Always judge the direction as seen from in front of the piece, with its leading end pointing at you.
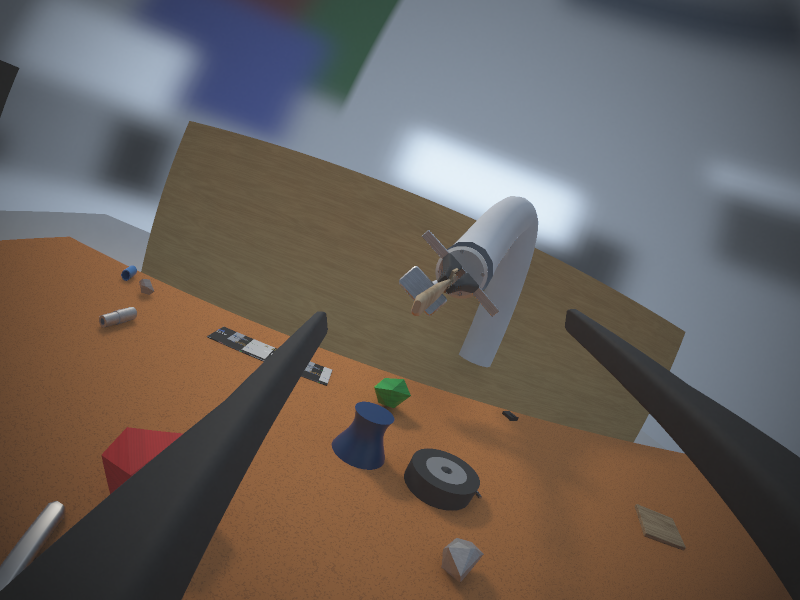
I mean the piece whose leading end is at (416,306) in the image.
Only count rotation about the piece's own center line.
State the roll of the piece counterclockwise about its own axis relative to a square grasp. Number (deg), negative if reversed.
+27
